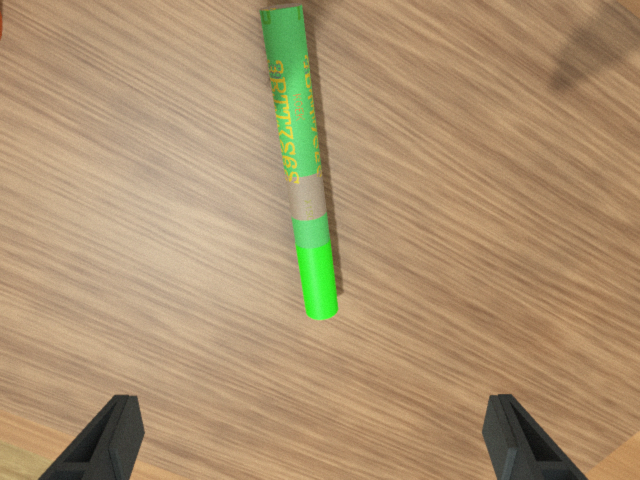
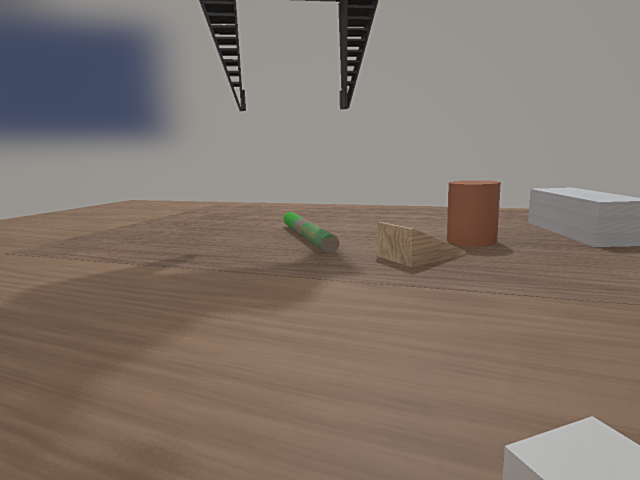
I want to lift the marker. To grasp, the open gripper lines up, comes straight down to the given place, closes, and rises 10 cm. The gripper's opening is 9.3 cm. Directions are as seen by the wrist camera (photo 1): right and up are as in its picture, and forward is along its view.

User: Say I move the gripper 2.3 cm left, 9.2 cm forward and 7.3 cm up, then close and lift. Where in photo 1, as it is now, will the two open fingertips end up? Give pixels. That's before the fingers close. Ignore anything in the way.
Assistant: (157, 179) and (371, 180)

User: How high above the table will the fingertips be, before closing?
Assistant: 0.7 cm

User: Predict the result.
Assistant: It's held firmly, and lifts cleanly.

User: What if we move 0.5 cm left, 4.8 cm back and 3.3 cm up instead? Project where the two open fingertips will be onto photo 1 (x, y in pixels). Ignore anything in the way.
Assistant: (30, 314) and (533, 315)

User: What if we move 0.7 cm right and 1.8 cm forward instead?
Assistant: (184, 394) and (489, 394)

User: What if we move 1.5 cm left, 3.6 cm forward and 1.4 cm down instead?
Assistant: (129, 421) and (407, 420)

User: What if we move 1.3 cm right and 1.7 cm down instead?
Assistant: (191, 478) and (534, 477)

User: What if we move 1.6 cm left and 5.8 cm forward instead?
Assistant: (147, 365) and (395, 365)

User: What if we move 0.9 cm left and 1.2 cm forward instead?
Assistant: (124, 401) and (442, 400)
